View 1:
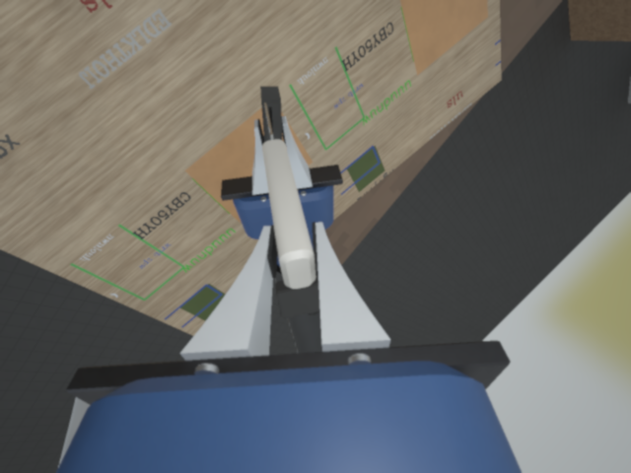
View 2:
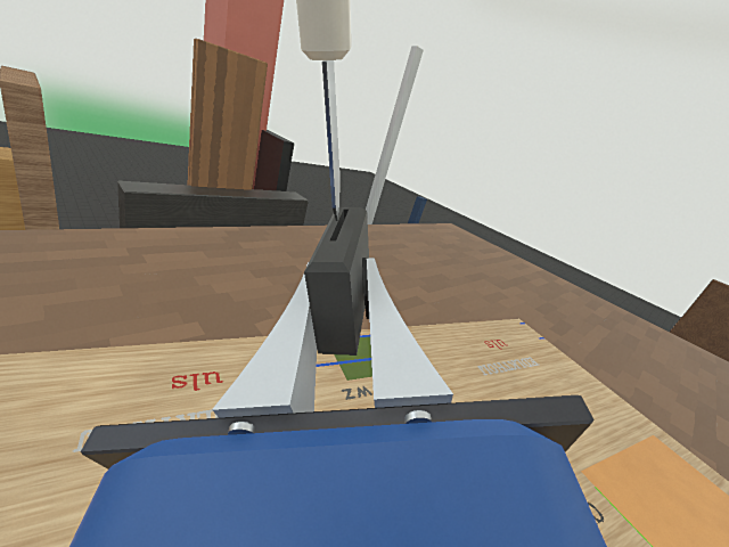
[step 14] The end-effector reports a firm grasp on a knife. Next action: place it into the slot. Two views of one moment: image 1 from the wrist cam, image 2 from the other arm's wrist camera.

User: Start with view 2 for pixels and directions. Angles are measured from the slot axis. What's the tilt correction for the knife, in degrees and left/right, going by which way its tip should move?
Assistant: 2° right

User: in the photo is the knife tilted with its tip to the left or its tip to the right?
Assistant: left

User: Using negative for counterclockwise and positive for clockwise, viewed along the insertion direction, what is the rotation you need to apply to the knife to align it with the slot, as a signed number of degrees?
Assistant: +6°

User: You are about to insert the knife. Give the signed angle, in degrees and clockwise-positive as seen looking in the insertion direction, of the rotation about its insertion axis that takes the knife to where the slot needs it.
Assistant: +6°

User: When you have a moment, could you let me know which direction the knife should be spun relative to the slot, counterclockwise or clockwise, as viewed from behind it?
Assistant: Clockwise

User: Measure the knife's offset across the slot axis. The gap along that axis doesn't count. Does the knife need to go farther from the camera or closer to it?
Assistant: Closer to the camera, by 7.2 mm.

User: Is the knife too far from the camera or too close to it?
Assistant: Too far from the camera, by 7.2 mm.

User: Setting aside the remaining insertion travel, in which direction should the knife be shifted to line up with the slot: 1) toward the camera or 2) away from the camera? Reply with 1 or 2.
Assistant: 1

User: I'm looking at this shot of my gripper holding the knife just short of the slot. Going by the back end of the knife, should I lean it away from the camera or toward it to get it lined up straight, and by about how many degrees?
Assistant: Away from the camera, 6°
